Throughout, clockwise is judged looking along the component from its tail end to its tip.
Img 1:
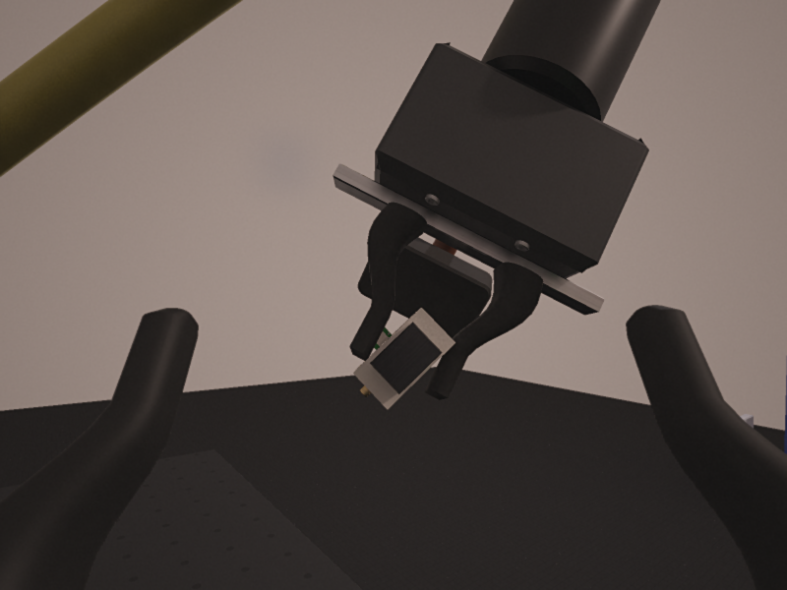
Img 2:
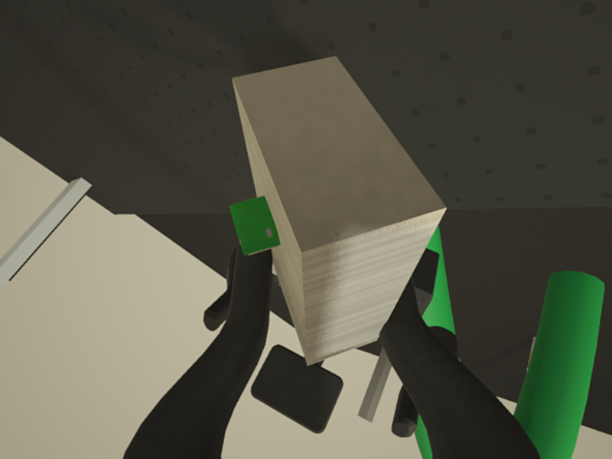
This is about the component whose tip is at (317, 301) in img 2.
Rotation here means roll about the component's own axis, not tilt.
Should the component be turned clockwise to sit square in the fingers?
yes
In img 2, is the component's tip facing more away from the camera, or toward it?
away
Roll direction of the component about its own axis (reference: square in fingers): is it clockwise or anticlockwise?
anticlockwise
